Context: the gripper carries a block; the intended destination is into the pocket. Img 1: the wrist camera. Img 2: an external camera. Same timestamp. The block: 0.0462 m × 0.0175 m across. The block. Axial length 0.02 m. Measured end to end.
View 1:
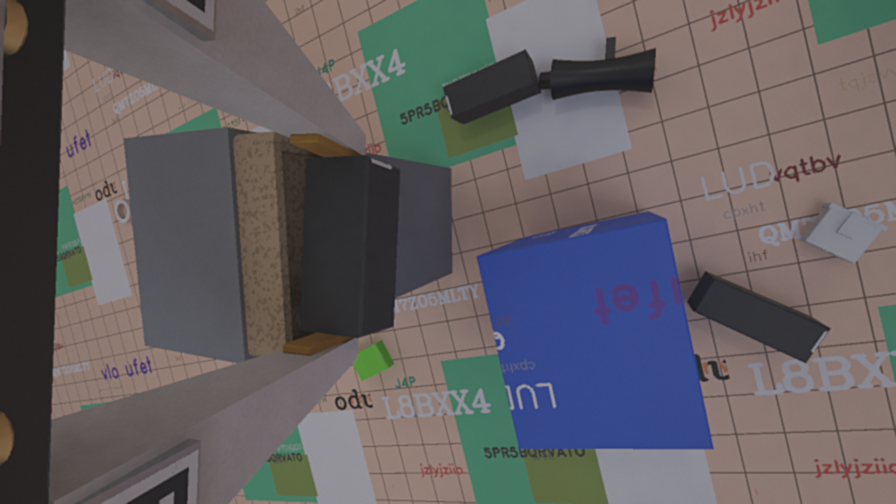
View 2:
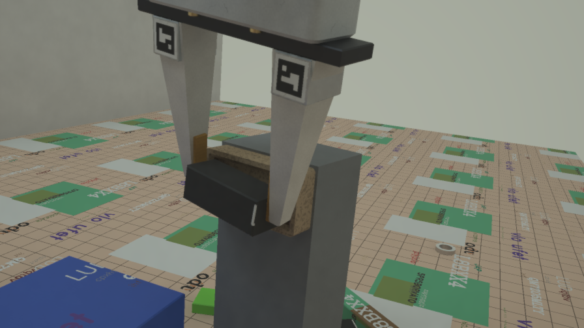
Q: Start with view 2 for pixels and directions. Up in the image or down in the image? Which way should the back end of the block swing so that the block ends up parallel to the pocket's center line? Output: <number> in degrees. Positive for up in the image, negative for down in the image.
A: 0

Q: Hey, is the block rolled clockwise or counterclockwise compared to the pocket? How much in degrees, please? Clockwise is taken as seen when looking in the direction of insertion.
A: Clockwise, 7°

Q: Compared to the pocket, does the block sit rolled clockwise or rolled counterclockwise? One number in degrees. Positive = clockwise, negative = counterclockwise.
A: 7

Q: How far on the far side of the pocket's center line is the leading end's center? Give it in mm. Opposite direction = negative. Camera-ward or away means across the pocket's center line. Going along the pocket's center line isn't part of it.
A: 0

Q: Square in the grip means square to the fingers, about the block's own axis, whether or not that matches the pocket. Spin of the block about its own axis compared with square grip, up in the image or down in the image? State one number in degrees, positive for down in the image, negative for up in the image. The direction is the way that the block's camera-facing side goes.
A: 0

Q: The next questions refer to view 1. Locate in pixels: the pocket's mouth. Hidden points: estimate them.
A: (321, 245)

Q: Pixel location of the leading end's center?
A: (322, 245)

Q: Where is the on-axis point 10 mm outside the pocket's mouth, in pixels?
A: (350, 246)

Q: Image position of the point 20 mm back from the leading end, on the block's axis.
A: (382, 247)

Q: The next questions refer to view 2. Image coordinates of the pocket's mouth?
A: (247, 190)

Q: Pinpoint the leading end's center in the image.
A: (246, 190)

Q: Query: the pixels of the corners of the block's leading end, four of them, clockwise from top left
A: (217, 160), (284, 192), (278, 223), (213, 189)

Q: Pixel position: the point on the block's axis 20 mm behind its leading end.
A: (217, 199)

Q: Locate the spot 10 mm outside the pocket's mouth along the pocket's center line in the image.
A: (233, 194)

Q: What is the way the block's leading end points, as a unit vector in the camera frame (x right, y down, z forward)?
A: [0.60, -0.16, 0.79]

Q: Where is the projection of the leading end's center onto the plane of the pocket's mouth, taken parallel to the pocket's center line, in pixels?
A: (247, 190)

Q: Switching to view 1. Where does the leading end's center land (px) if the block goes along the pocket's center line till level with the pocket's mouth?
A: (321, 244)

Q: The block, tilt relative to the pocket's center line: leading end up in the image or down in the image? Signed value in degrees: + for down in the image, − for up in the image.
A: 0
